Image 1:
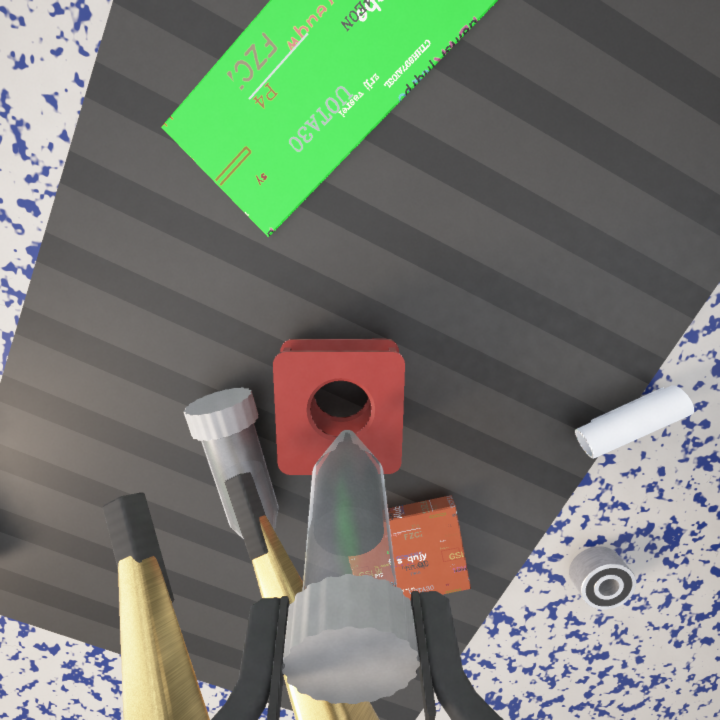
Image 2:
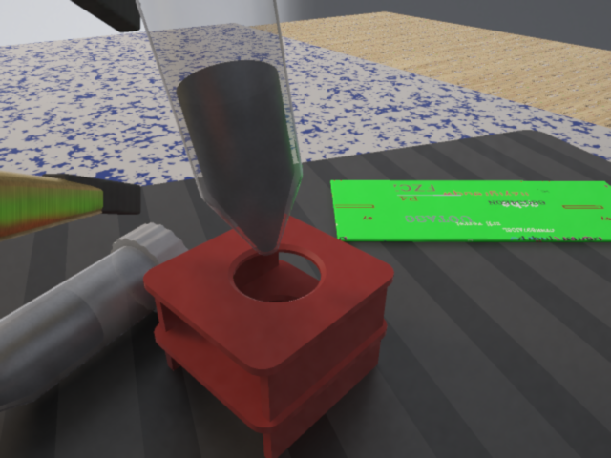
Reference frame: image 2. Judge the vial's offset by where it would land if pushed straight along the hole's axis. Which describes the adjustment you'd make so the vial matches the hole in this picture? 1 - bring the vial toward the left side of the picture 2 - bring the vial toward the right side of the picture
2
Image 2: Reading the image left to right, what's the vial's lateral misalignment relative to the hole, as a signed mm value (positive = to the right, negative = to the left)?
-3 mm
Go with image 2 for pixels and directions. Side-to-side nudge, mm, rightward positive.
3 mm
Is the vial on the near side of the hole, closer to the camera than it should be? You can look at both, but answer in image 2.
Yes
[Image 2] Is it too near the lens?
Yes
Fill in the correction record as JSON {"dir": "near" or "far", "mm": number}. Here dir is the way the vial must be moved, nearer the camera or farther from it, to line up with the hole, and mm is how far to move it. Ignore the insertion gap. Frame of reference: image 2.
{"dir": "far", "mm": 6}
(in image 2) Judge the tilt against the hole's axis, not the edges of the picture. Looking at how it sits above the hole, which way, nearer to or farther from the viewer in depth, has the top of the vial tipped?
Toward the viewer
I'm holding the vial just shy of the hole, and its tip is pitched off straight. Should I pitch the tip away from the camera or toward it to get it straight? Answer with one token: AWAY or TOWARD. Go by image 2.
TOWARD
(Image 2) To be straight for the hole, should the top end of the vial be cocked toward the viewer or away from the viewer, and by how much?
Away from the viewer, 8.5°
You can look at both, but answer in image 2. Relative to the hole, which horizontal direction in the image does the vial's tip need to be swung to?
Left
